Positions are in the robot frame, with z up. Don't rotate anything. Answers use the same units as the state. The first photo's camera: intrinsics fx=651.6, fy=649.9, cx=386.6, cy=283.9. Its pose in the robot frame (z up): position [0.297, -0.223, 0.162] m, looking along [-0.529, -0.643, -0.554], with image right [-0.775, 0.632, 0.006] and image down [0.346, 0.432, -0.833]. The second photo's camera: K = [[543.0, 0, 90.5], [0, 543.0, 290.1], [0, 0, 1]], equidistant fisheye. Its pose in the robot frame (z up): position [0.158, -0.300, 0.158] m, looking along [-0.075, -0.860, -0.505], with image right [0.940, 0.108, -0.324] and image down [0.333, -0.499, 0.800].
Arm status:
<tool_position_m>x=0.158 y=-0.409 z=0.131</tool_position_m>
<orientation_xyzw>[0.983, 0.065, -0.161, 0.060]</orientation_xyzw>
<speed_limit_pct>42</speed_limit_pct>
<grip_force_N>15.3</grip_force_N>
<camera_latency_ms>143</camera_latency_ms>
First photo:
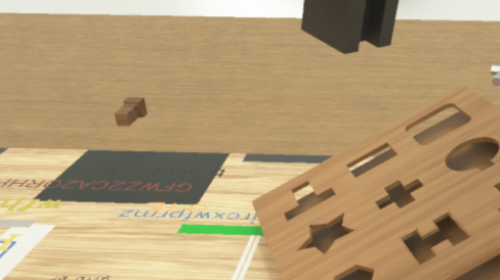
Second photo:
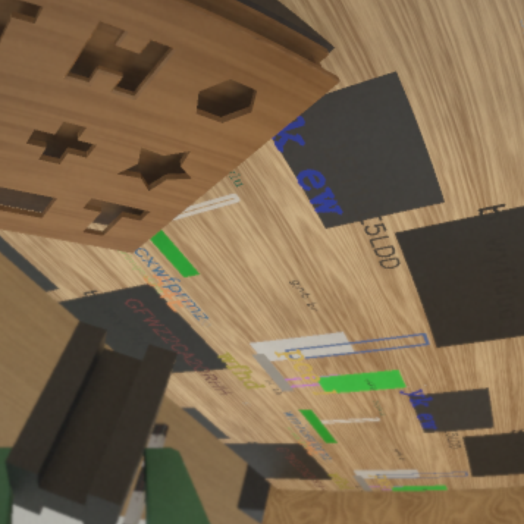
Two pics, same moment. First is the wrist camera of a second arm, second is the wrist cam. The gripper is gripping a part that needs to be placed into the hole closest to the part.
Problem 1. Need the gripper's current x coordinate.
0.158
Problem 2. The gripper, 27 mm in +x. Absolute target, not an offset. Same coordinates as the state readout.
x=0.185 y=-0.409 z=0.131
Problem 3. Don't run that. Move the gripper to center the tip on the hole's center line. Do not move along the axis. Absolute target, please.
x=0.161 y=-0.402 z=0.131
